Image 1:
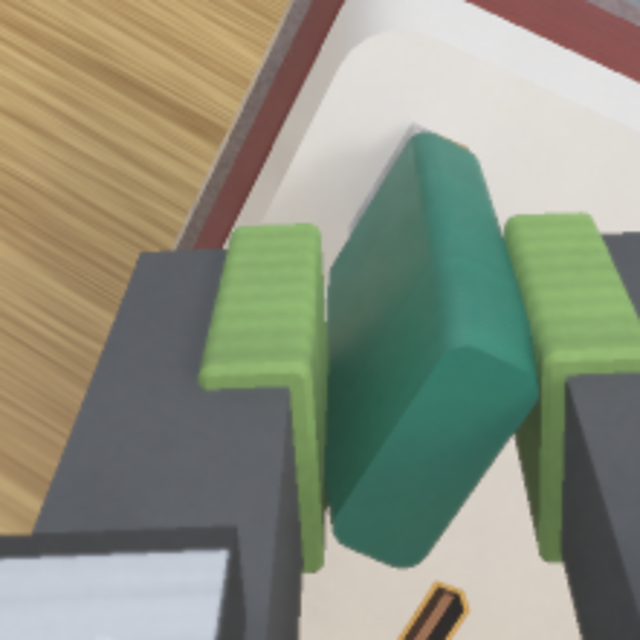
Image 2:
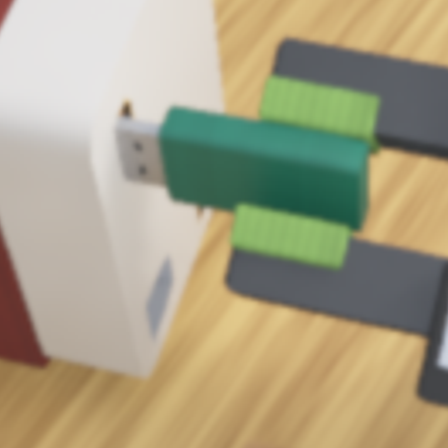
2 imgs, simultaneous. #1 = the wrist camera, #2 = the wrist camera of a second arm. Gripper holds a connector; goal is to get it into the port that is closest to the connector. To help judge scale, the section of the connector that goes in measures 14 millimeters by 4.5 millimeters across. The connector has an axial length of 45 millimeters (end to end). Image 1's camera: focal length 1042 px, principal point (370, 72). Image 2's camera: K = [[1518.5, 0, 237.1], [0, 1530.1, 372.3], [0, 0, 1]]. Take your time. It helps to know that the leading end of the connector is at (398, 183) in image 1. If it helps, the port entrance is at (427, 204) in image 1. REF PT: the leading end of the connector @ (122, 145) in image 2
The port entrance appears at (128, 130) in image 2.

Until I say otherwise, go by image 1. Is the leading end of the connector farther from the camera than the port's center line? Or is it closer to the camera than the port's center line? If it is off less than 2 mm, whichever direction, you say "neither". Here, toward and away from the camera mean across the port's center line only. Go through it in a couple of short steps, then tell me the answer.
Image 1: tip at (398, 183), port at (427, 204)
Image 2: tip at (122, 145), port at (128, 130)
Let g be the gap along the axis, d the offset away from image 1's camera, and s the offset to the right in image 1
s ≈ -2.9 mm
In image 1 it looks -2.7 mm out along the axis: 0.46 g + 0.89 d + 0.02 s = -2.7
In image 2 it looks -0.6 mm out along the axis: 0.96 g + 0.3 d + 0.02 s = -0.6
Solving: g = 0.4 mm, d = -3.2 mm
So: Closer
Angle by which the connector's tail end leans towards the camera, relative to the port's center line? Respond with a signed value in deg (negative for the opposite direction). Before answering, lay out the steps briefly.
If it were straight, the connector would be seen about 26° from end-on
It's seen about 24° from end-on
Its tail end leans 26 - 24 = 2° closer to the camera, so its tip points farther from the camera
So: 2
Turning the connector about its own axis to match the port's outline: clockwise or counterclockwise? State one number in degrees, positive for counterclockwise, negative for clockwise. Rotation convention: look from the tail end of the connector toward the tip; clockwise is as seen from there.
3
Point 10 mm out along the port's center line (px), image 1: (434, 250)
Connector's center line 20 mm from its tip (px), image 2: (228, 164)
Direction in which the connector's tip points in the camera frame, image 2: [-0.95, -0.20, 0.22]
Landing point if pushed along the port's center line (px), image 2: (120, 144)
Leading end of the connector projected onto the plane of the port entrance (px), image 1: (397, 181)
